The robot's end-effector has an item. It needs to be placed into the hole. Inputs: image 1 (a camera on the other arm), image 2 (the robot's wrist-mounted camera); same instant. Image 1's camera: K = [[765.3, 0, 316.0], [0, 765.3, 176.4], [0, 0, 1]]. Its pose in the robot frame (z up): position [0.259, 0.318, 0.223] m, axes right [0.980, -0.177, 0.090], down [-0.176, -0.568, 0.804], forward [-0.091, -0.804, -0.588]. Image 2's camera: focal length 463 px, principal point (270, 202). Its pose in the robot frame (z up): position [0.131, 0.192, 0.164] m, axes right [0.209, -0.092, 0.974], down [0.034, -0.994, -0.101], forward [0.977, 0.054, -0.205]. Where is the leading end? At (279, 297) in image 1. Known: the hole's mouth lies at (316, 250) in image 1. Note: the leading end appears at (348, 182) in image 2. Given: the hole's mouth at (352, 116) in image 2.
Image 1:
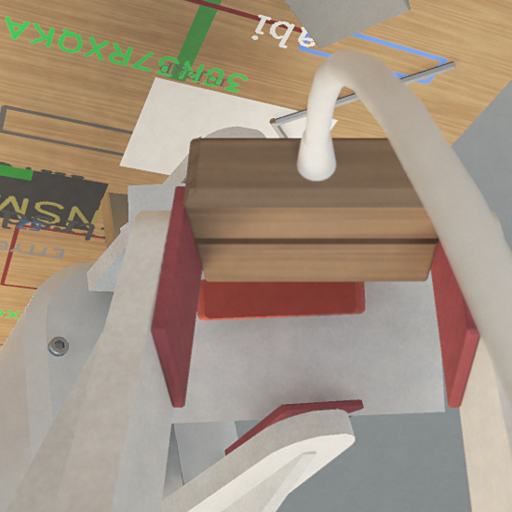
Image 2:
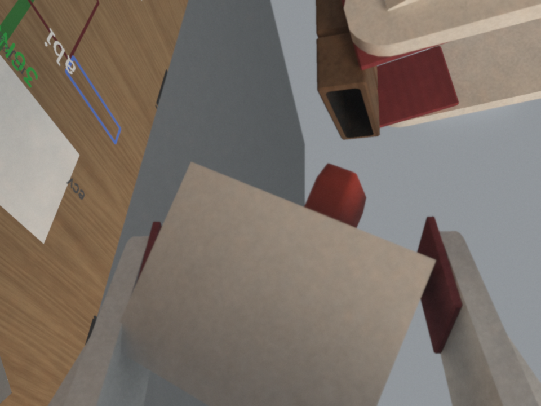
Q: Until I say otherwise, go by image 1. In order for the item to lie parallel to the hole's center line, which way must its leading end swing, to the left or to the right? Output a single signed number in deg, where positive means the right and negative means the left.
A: 2
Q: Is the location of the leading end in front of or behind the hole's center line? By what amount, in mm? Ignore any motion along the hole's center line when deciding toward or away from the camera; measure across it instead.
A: behind, 0.7 mm
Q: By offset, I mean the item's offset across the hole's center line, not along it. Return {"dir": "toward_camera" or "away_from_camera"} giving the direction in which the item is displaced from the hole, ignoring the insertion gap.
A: {"dir": "away_from_camera"}
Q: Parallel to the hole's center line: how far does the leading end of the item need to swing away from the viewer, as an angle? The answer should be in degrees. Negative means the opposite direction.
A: 24
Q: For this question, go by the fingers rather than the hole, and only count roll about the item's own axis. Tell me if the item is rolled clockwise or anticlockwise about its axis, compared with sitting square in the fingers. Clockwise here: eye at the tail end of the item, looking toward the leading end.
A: anticlockwise
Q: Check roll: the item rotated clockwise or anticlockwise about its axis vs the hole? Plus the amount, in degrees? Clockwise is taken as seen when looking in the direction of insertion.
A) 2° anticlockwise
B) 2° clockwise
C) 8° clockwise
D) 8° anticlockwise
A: B
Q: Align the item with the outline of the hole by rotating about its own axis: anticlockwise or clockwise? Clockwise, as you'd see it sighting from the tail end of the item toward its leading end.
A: anticlockwise
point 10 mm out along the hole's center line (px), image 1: (316, 278)
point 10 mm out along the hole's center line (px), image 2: (353, 155)
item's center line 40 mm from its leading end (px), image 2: (278, 348)
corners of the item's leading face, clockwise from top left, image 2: (326, 162), (356, 173), (366, 198), (343, 189)
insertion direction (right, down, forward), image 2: [0.01, -0.98, 0.21]
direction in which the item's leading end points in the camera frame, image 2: [0.40, -0.92, 0.06]
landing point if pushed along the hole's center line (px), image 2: (346, 106)
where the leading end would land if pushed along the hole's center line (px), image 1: (274, 248)
